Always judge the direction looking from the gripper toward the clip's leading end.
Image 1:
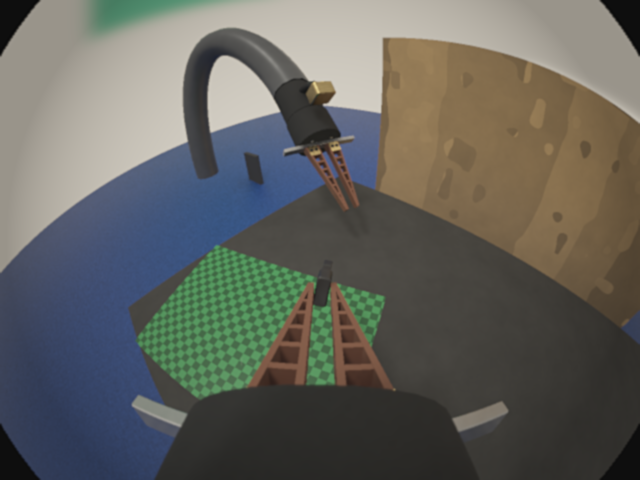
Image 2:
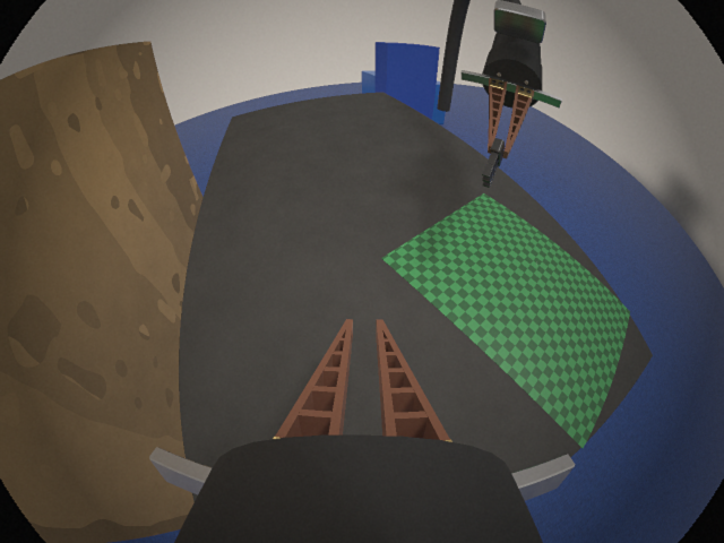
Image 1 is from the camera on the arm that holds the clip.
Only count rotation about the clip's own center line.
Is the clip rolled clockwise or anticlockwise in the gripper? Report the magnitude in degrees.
Clockwise, 9°
